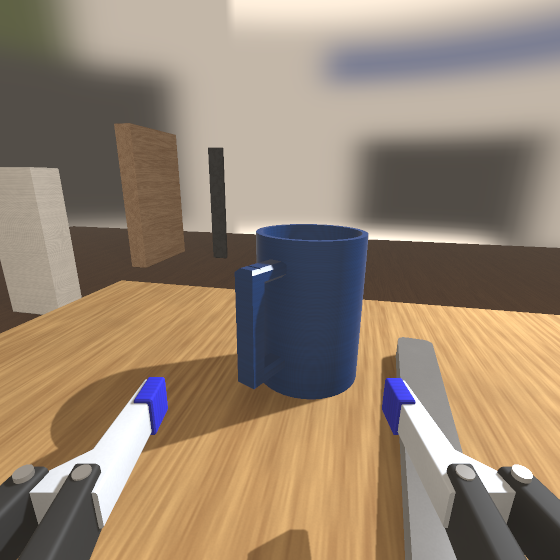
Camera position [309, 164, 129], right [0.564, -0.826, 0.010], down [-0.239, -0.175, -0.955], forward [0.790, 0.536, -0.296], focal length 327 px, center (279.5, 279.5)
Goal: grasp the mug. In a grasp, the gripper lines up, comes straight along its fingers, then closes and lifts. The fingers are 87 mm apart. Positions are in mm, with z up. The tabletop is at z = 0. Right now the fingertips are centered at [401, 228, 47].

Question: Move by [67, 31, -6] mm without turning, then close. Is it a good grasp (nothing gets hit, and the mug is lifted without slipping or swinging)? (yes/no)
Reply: yes

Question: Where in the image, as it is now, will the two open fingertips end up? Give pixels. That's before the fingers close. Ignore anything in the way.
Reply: [226, 327] and [366, 328]

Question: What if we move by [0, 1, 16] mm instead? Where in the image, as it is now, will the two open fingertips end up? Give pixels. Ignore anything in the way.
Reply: [160, 356] and [384, 357]

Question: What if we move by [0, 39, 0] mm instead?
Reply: [113, 362] and [300, 363]

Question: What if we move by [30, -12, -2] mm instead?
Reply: [239, 373] and [429, 373]

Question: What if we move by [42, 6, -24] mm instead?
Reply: [229, 386] and [391, 386]

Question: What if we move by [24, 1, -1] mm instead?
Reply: [208, 367] and [396, 368]

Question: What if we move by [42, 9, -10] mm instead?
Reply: [224, 363] and [388, 363]

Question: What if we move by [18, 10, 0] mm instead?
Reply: [186, 365] and [374, 365]

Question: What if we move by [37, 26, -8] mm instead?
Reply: [194, 352] and [355, 353]
